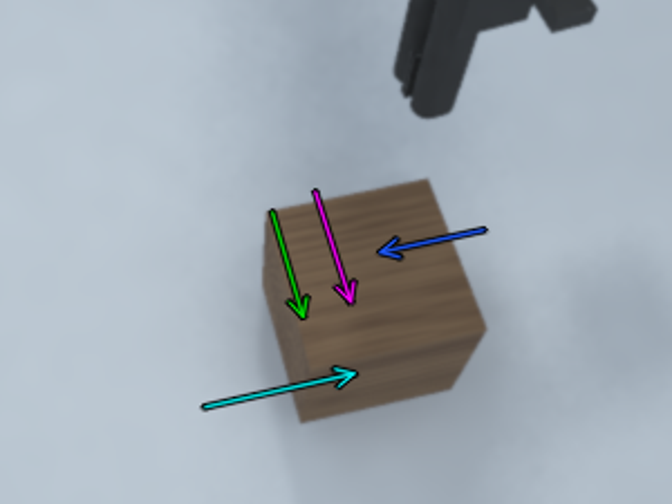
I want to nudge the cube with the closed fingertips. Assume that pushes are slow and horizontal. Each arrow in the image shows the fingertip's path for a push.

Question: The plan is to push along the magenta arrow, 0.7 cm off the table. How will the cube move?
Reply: It slides along with almost no turn.
